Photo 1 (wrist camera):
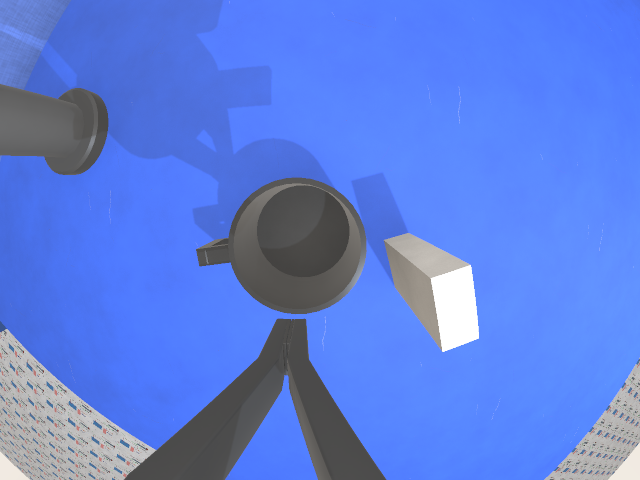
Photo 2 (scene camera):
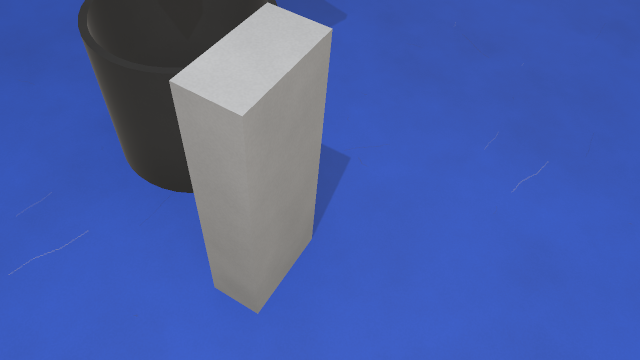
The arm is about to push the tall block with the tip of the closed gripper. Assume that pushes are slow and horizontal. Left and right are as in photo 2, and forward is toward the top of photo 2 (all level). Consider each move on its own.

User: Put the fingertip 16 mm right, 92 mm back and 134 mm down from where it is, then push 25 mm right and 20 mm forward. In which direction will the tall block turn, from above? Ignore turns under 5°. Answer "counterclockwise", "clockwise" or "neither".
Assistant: neither

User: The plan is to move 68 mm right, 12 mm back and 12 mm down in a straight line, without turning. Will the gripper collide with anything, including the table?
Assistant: No.
